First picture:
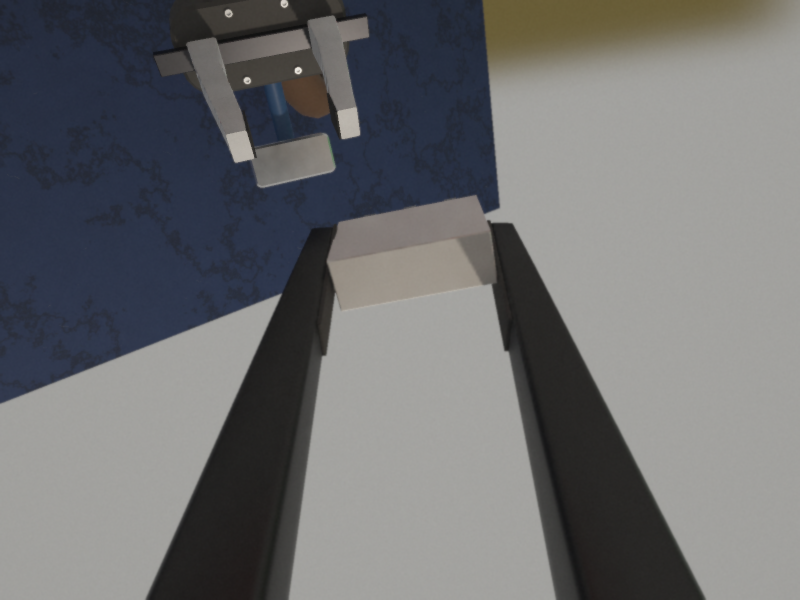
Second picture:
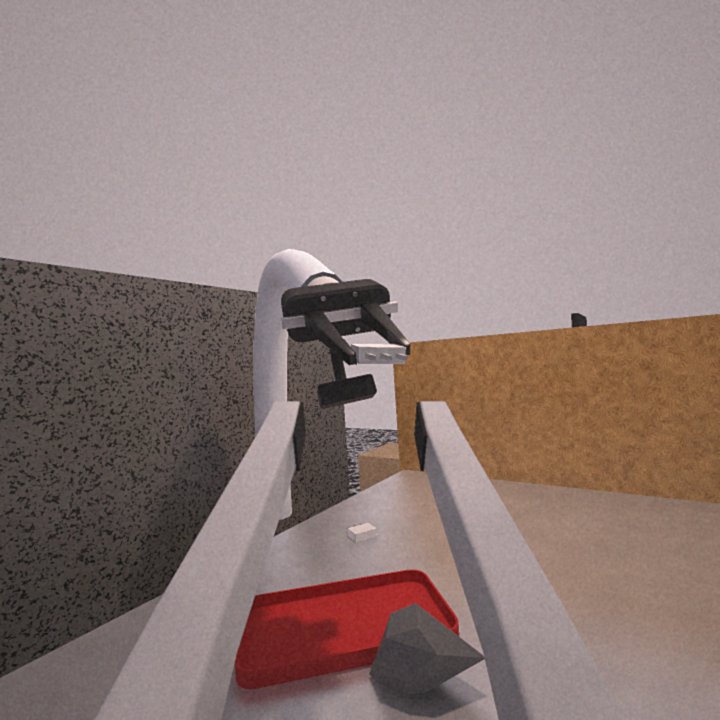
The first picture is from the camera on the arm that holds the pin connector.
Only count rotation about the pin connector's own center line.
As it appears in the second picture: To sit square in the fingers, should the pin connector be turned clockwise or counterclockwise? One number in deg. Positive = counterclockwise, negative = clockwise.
10

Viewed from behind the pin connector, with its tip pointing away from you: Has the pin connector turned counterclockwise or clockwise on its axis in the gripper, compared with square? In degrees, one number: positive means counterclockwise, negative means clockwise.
10
